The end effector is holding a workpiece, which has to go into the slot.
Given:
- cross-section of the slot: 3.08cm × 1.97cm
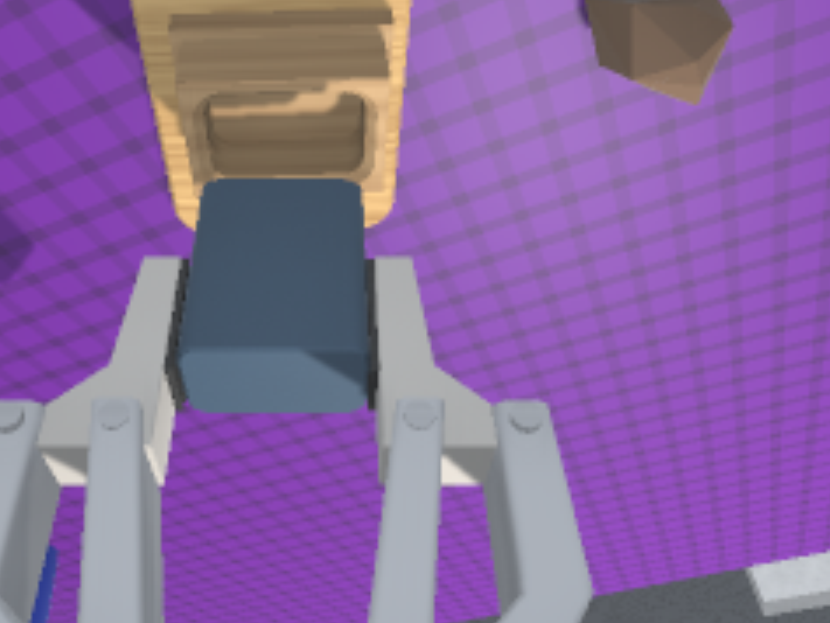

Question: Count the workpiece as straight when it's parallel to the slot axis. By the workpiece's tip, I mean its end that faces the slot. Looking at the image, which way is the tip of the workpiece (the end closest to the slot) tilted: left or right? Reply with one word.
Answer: right

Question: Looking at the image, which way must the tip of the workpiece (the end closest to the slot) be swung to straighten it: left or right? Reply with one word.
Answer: left

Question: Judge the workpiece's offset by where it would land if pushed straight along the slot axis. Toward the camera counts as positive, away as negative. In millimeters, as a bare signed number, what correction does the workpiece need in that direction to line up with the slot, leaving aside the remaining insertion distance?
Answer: 8

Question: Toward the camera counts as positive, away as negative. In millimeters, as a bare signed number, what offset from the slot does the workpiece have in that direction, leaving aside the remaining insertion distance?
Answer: -8
